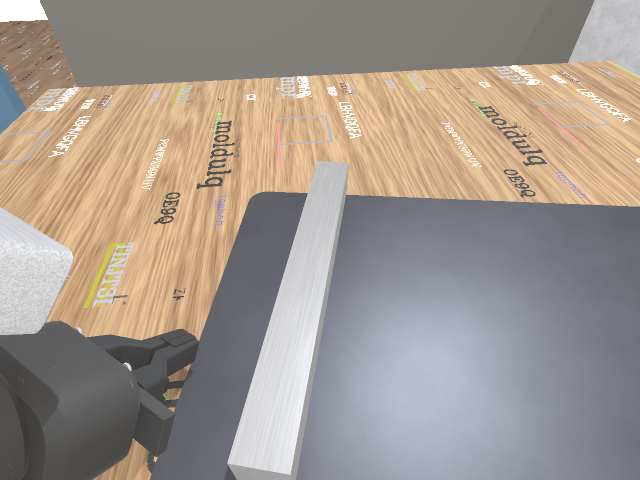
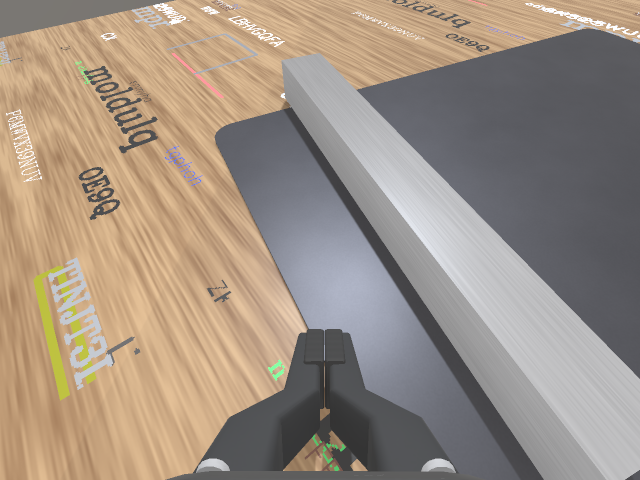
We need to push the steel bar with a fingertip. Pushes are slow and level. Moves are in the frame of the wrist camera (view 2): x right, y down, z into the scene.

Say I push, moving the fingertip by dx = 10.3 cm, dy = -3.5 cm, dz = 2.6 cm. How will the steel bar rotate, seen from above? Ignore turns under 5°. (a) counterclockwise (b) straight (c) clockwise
a

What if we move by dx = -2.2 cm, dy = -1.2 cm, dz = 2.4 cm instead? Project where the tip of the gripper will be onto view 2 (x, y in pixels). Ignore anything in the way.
[268, 301]

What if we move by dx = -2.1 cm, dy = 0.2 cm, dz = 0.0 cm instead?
[261, 356]
